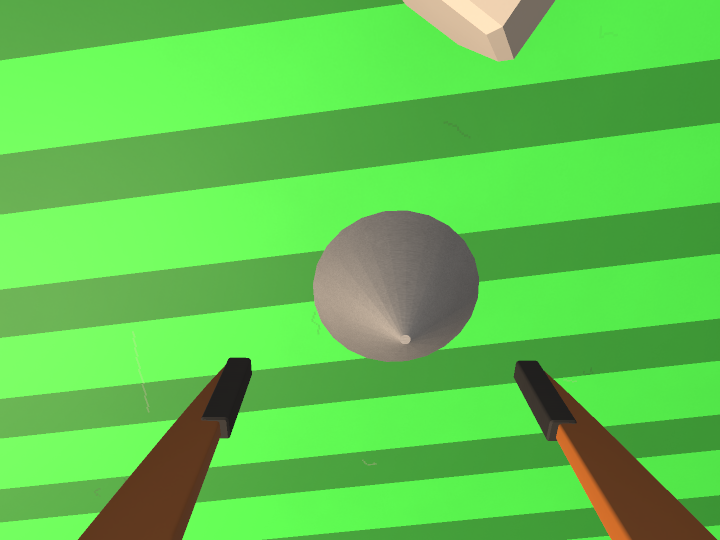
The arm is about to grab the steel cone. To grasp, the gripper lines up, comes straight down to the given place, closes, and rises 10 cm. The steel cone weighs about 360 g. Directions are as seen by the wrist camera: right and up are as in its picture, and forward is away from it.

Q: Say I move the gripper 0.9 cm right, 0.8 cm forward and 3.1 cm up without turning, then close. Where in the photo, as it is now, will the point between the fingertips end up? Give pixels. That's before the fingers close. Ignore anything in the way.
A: (410, 270)

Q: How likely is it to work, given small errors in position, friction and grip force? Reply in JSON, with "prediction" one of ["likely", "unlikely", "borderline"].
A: {"prediction": "unlikely"}

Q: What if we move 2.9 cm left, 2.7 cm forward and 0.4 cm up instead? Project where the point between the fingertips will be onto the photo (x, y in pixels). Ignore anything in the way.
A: (302, 341)

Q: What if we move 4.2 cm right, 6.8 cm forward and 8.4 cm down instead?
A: (466, 518)
